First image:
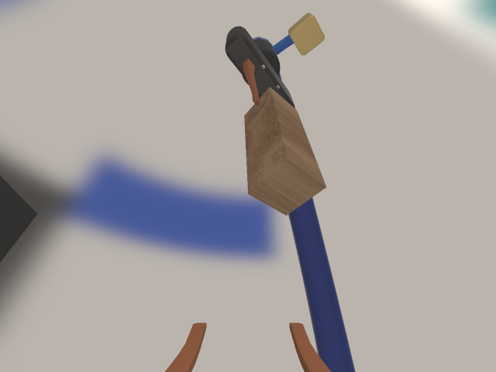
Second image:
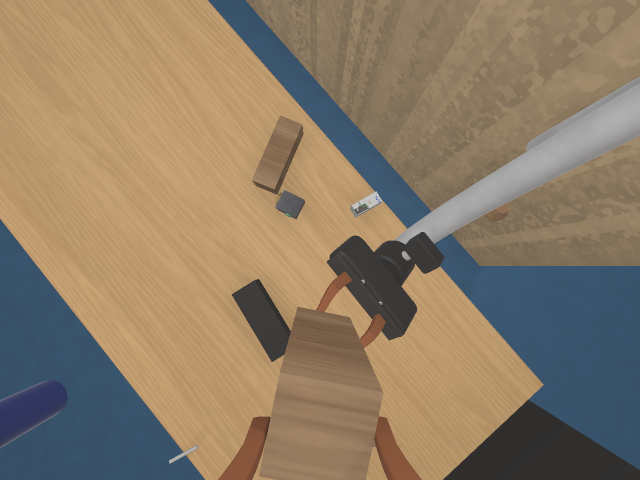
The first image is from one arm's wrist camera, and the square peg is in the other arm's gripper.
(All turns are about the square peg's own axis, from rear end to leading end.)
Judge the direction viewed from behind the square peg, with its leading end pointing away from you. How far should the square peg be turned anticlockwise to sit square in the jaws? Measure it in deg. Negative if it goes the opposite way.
11
